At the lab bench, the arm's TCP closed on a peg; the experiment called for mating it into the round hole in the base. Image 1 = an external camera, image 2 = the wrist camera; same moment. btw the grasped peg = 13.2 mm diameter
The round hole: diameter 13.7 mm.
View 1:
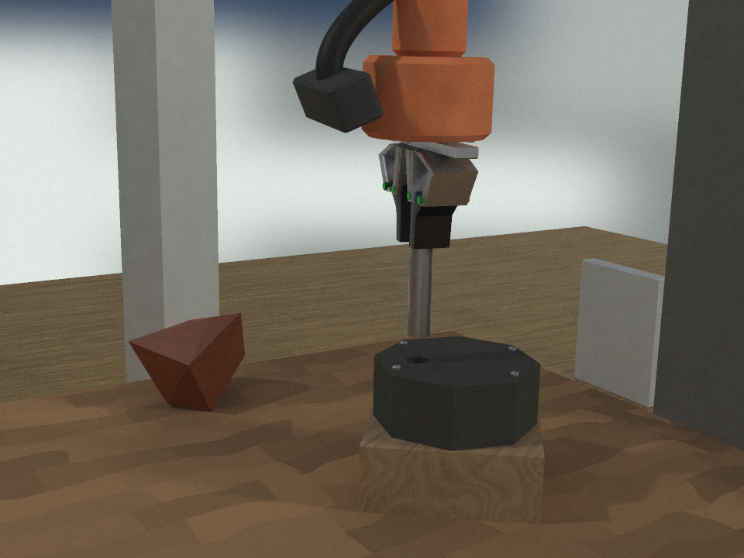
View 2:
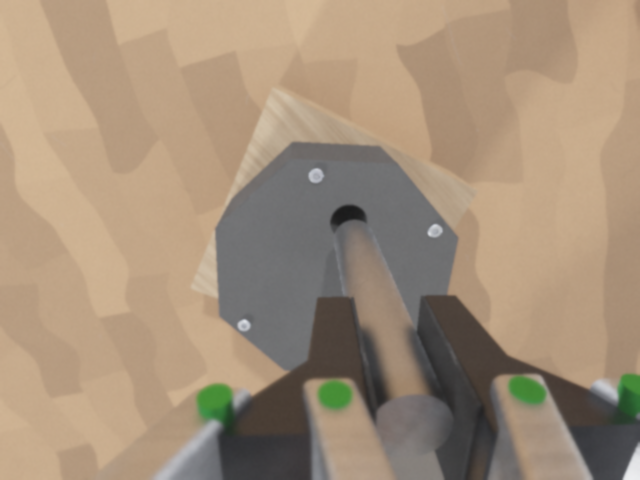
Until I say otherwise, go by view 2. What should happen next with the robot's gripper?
It's lined up and straight, so slide it straight in.
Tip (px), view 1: (418, 334)
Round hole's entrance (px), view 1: (417, 359)
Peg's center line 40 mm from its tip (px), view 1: (420, 266)
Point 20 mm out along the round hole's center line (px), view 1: (418, 326)
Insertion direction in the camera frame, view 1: [-0.02, 0.97, 0.22]
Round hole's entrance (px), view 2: (348, 222)
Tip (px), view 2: (353, 239)
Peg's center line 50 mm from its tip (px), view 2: (380, 328)
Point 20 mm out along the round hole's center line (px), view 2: (355, 244)
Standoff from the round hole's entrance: 15.3 mm
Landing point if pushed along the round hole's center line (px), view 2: (348, 222)
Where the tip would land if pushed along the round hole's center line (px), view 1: (417, 359)
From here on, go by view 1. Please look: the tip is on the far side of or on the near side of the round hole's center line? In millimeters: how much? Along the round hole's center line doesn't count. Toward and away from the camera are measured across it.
Far side, 0.1 mm
